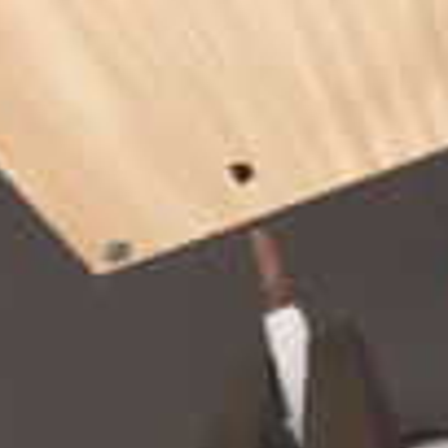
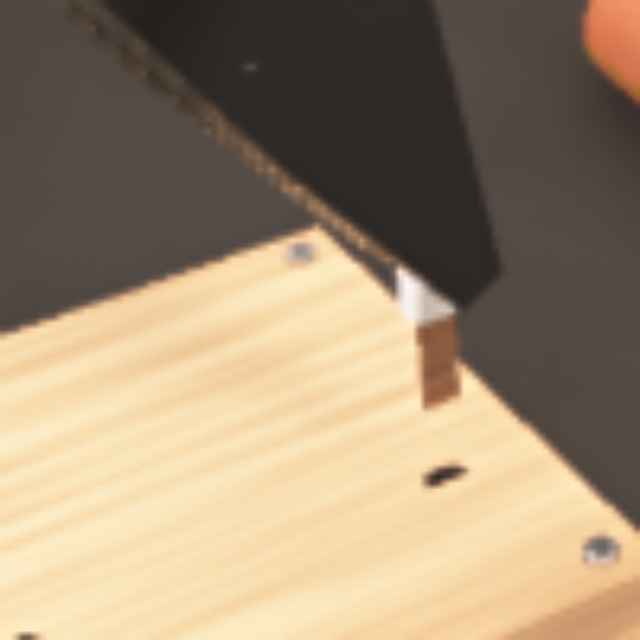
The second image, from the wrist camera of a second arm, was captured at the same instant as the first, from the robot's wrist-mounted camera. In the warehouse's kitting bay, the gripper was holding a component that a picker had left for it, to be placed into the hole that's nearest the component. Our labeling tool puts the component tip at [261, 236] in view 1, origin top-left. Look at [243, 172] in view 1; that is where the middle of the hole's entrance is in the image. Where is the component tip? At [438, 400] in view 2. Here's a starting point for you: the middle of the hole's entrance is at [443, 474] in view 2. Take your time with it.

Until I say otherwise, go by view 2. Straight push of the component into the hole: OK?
Yes. It's lined up and straight, so slide it straight in.

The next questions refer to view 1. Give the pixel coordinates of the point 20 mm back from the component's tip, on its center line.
[298, 369]

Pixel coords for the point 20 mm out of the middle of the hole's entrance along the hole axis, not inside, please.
[277, 293]

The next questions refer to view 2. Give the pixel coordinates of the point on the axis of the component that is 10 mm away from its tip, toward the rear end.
[432, 329]

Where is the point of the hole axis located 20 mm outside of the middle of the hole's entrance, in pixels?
[432, 336]

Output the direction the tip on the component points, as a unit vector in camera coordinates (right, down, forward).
[0.05, 0.82, 0.57]

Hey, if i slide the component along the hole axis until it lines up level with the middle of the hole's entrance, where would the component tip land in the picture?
[444, 474]

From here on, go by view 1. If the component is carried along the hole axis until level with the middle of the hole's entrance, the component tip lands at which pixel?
[243, 173]
